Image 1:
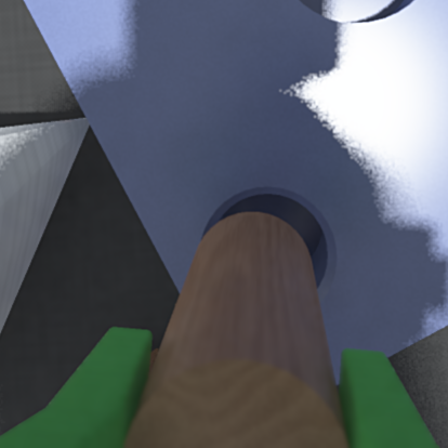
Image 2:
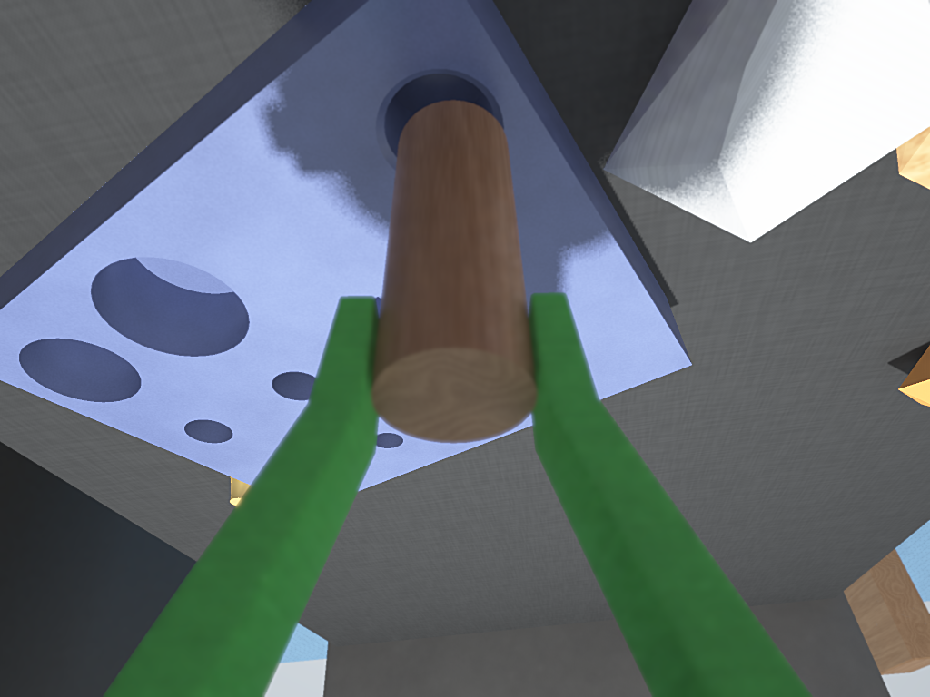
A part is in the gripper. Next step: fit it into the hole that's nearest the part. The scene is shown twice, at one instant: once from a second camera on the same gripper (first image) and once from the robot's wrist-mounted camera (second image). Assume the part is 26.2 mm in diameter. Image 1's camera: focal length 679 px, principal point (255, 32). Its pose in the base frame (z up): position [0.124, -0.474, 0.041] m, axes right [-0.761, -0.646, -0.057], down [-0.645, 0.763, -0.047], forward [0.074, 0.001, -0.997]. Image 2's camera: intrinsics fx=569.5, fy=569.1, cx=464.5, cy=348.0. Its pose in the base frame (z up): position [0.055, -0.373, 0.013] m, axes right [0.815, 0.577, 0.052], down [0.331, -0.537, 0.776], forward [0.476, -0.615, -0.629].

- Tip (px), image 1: (252, 272)
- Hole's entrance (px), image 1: (267, 256)
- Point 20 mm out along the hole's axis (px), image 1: (264, 283)
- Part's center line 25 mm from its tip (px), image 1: (248, 317)
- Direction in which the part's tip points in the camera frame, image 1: [0.02, 0.03, 1.00]
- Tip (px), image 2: (453, 153)
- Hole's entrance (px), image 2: (440, 133)
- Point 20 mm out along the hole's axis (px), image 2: (442, 180)
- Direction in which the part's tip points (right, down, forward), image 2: [-0.02, -0.77, 0.64]
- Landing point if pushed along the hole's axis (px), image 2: (451, 129)
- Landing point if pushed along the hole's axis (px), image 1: (255, 258)
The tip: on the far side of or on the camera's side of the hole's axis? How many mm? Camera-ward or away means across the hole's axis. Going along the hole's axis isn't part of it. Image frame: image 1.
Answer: 1.1 mm to the far side
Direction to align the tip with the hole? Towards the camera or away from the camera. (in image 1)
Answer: Towards
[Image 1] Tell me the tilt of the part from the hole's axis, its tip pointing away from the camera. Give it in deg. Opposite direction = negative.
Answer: -1
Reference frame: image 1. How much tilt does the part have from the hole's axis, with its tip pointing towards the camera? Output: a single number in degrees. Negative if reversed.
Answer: 1
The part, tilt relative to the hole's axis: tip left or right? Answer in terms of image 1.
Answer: Left
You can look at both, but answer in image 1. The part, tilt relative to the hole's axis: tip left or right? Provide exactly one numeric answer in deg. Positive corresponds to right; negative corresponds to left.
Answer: -2
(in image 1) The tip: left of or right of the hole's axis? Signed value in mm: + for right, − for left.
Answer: -2.8
